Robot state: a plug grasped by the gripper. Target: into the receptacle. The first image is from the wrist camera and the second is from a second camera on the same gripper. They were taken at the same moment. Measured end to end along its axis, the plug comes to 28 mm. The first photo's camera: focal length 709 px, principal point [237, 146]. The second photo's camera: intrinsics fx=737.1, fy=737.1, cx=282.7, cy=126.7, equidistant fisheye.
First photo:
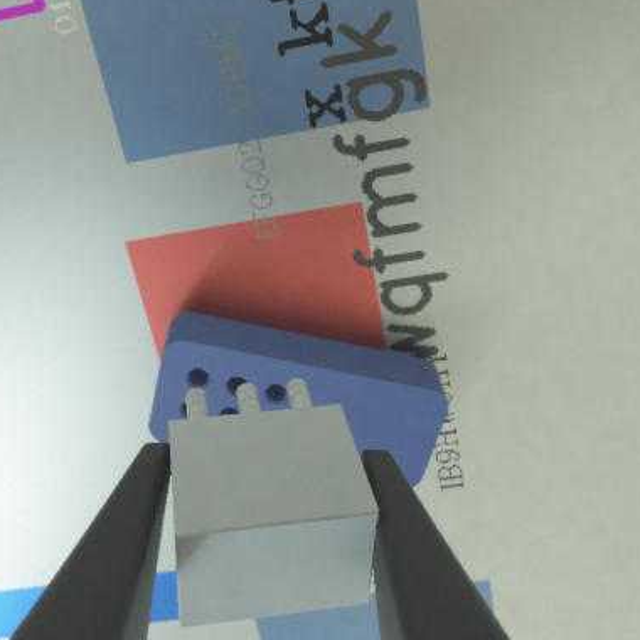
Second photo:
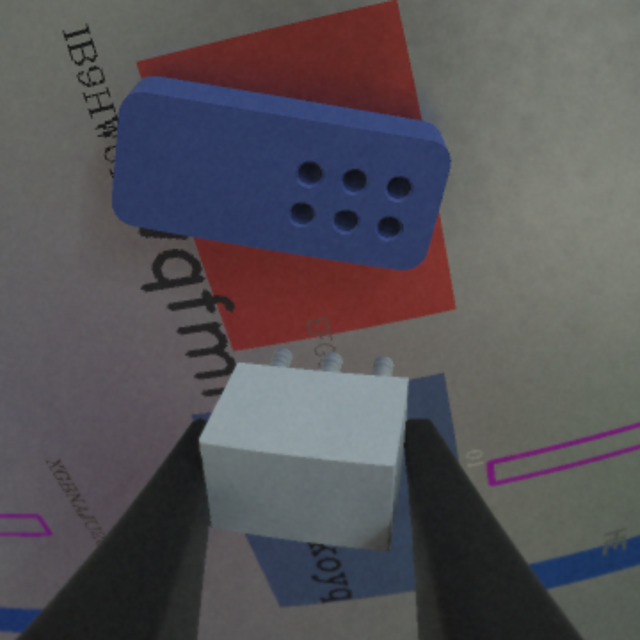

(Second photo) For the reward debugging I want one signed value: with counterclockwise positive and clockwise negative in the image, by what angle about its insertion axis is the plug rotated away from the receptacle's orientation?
11.6°

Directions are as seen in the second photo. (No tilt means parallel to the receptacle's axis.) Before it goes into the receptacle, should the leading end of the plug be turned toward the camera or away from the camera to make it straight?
toward

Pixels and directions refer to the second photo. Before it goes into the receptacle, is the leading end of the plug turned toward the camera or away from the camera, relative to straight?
away

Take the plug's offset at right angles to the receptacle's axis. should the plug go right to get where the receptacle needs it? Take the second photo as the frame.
yes

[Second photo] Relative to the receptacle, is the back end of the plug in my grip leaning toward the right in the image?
No

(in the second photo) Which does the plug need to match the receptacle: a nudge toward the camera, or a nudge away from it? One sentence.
It needs a nudge toward the camera.
